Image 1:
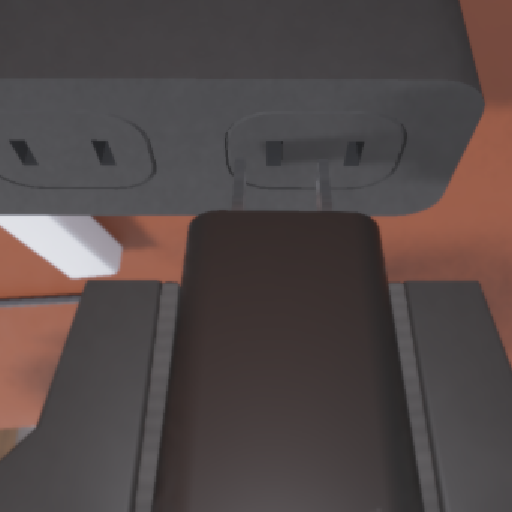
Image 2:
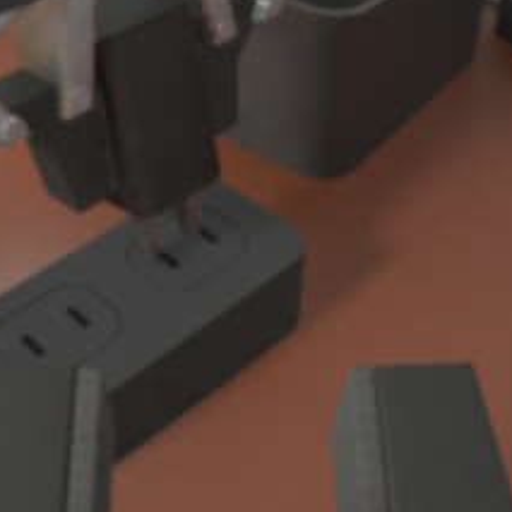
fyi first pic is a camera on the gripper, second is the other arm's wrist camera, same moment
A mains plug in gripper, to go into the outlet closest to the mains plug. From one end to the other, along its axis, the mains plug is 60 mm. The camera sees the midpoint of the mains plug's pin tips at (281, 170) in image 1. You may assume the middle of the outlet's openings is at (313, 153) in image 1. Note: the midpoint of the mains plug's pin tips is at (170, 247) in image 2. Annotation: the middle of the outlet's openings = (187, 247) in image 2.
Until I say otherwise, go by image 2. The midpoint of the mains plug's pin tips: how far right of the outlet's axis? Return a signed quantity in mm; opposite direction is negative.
-4
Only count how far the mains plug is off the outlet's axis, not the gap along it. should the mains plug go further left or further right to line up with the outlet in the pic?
further right
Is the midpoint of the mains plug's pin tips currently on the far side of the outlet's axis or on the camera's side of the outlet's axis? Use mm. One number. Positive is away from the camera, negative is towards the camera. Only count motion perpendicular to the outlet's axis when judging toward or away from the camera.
-3
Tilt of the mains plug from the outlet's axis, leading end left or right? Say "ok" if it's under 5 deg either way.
Right
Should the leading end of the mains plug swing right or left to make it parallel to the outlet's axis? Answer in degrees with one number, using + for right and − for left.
-9
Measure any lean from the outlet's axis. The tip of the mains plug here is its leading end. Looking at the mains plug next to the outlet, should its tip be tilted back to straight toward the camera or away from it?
Its tip should be tilted back away from the camera.
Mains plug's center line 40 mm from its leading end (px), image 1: (283, 433)
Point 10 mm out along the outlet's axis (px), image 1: (316, 209)
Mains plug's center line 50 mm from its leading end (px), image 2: (125, 56)
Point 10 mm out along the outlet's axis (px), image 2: (186, 216)
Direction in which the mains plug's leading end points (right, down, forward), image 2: [0.17, 0.85, 0.49]
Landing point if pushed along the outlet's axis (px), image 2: (171, 257)
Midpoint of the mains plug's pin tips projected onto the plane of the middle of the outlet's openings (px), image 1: (280, 153)
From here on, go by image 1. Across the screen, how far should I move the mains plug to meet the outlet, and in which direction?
5 mm to the right
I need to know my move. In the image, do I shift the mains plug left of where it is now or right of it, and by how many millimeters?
Right of it, 5 mm
